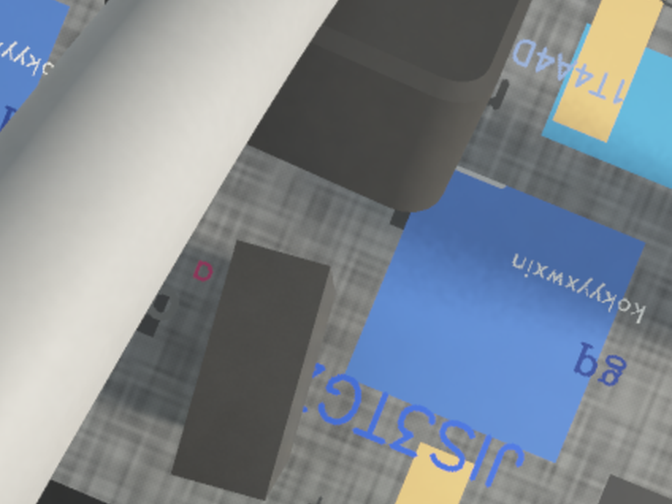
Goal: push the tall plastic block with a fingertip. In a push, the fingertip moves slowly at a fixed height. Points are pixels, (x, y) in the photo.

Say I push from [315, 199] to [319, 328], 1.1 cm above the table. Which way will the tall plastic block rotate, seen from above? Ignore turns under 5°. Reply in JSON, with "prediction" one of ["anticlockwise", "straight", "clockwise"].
{"prediction": "clockwise"}
